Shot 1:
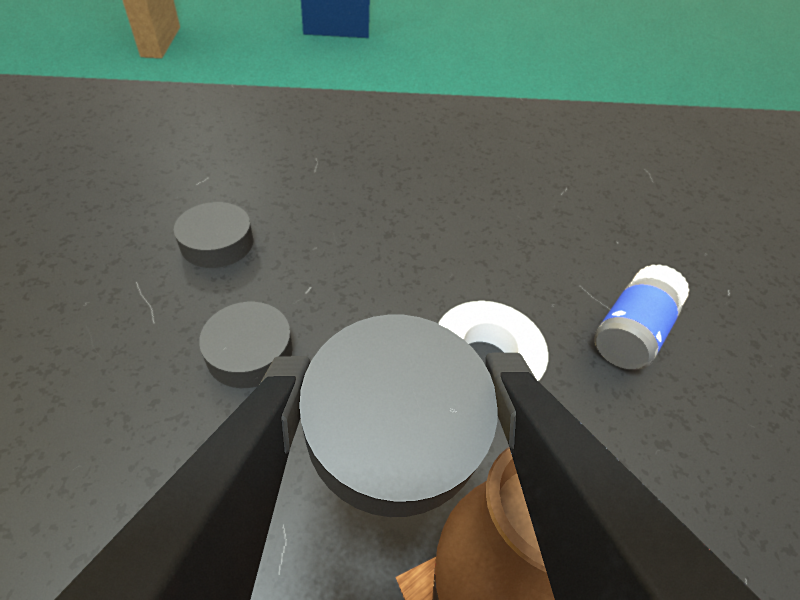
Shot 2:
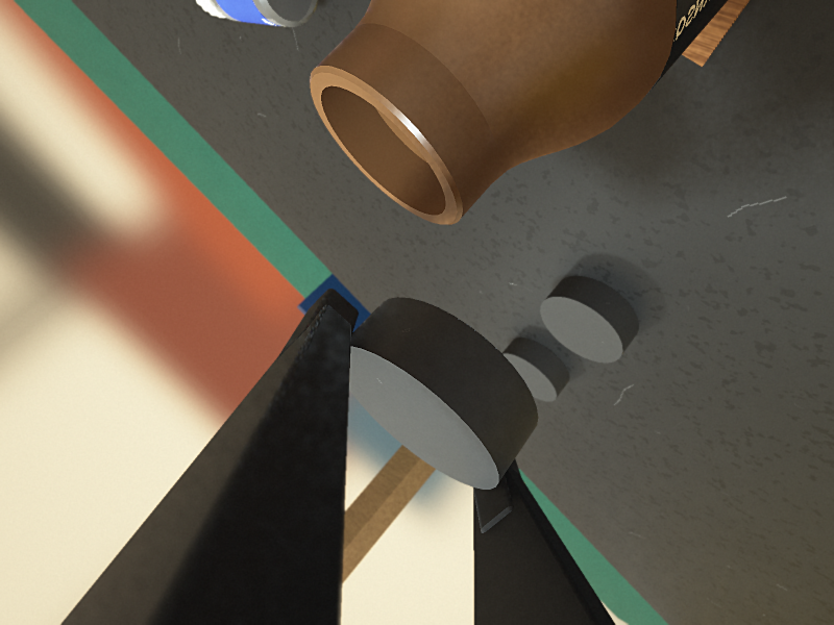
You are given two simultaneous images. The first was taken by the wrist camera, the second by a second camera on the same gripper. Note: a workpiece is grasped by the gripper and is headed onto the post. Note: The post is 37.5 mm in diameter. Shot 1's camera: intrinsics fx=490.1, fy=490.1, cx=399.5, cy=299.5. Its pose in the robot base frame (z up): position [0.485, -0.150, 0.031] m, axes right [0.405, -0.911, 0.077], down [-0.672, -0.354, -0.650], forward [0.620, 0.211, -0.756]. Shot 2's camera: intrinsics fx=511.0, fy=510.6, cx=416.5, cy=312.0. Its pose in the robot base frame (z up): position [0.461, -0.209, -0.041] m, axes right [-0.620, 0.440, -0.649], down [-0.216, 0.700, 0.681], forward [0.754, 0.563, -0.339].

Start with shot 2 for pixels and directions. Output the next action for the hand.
Swing the workpiece's tail end 2° right and 17° to the far side, pivoting on its leading end. Move the workpiece 38.9 mm left and 15.9 mm to the near side. Then push it straight on.
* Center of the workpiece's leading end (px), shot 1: (395, 422)
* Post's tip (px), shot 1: (562, 498)
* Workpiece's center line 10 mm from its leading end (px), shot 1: (398, 405)
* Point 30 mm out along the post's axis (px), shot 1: (590, 422)
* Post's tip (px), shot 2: (382, 156)
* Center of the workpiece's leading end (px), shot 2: (452, 369)
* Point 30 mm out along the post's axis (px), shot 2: (272, 273)
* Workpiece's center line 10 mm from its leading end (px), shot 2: (424, 403)
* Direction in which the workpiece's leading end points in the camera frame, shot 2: [0.61, -0.66, 0.43]
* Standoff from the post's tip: 19.8 mm
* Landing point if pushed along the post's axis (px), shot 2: (509, 302)
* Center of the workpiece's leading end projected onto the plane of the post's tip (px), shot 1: (396, 469)
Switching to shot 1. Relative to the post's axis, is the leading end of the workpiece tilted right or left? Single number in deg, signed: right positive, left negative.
-9
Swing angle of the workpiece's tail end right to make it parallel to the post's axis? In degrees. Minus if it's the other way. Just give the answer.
-9
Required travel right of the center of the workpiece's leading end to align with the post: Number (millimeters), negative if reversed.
+41.9
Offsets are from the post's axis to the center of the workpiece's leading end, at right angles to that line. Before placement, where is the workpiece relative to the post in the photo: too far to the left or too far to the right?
It's too far to the left.
